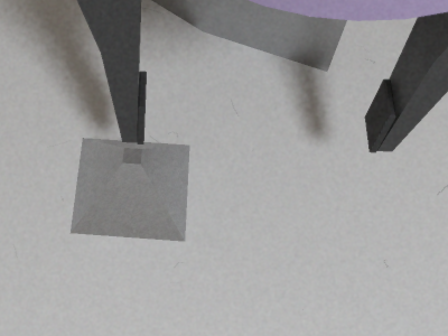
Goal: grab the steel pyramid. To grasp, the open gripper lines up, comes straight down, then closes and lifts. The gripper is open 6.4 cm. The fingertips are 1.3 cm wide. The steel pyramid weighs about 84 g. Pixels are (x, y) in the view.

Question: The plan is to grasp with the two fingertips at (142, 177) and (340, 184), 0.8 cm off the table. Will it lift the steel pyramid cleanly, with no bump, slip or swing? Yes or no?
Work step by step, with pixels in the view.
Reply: Way in: a finger hits the steel pyramid at (142, 149).
Answer: No
